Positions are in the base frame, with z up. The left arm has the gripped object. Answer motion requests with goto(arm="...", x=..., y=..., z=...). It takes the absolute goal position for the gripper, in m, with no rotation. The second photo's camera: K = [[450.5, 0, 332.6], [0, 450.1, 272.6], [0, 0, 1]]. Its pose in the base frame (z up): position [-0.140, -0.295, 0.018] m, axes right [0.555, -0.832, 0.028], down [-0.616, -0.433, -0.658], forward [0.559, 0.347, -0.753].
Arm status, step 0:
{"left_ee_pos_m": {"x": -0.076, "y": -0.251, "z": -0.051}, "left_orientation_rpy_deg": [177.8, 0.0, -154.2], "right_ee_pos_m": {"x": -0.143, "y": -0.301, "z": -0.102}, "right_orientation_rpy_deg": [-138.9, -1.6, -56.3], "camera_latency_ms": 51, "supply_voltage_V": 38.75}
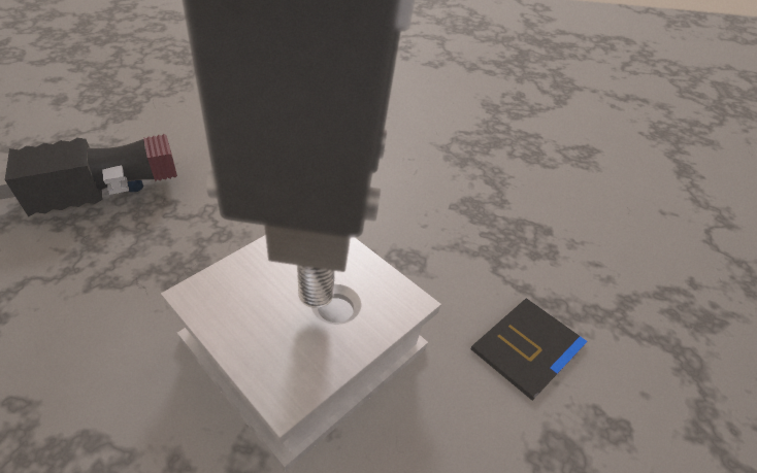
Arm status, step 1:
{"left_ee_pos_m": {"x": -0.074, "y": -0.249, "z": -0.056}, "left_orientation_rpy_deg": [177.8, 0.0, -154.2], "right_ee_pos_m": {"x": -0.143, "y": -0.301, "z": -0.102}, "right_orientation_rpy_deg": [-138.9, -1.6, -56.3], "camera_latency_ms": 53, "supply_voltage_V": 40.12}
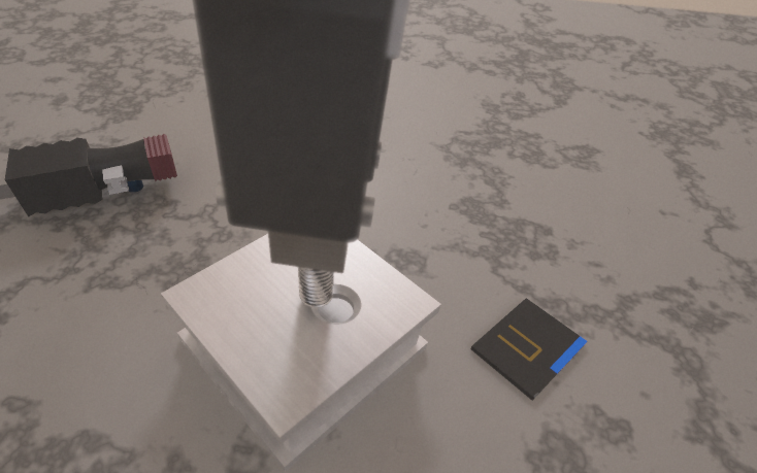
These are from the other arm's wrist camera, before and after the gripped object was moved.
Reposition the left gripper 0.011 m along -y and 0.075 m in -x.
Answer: goto(arm="left", x=-0.149, y=-0.260, z=-0.056)

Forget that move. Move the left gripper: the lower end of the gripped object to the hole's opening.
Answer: goto(arm="left", x=-0.072, y=-0.255, z=-0.058)

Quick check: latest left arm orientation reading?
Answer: [177.8, 0.0, -154.2]
